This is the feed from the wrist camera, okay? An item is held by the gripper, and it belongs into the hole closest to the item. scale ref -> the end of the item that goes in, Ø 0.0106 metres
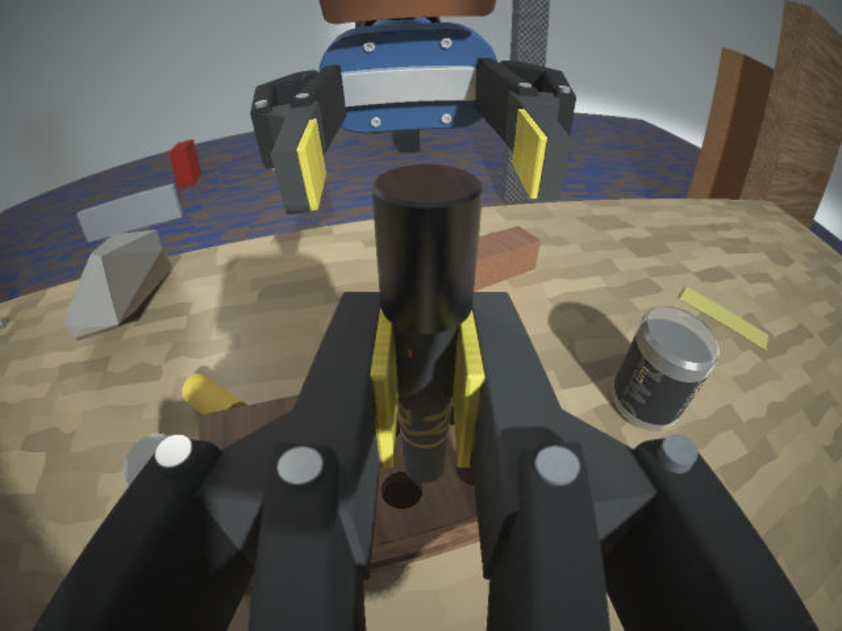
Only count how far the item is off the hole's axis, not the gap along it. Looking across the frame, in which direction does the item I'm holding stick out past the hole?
To the right.
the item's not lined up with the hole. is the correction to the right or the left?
to the left
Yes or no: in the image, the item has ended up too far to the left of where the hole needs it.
No
